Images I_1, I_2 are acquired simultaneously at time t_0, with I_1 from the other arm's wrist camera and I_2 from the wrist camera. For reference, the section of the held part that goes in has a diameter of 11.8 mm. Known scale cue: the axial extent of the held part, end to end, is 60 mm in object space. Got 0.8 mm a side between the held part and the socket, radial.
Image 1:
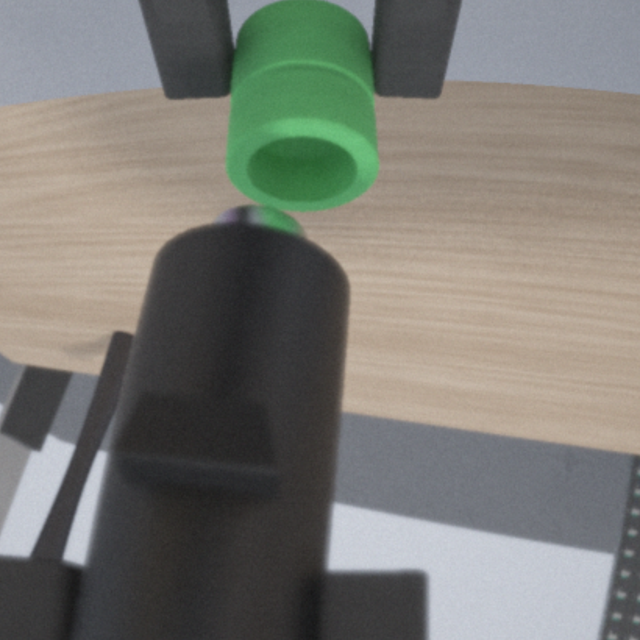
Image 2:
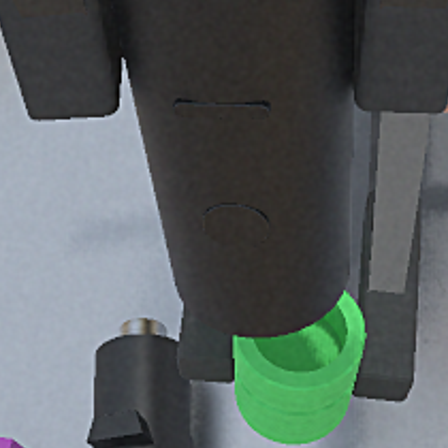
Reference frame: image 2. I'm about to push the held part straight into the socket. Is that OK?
Not yet. Swing the held part's rear end 5 degrees right and 8 degrees to the near side, pivoting on its tip. Shift the held part 5.0 mm right and 0.7 mm to the far side. Then push it straight in.
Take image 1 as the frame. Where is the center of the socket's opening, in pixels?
[302, 171]
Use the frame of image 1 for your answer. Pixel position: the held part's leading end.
[258, 237]
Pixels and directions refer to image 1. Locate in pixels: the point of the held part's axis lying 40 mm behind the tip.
[204, 585]
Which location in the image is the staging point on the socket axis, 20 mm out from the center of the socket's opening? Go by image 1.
[301, 319]
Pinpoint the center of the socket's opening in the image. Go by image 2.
[299, 328]
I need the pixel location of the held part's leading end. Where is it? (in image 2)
[264, 300]
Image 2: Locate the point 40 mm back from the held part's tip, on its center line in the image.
[240, 64]
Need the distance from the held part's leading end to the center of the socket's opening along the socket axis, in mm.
9.0 mm
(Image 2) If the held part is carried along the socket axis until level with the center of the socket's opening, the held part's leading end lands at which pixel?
[263, 330]
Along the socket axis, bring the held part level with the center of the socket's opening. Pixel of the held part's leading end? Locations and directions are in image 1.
[261, 175]
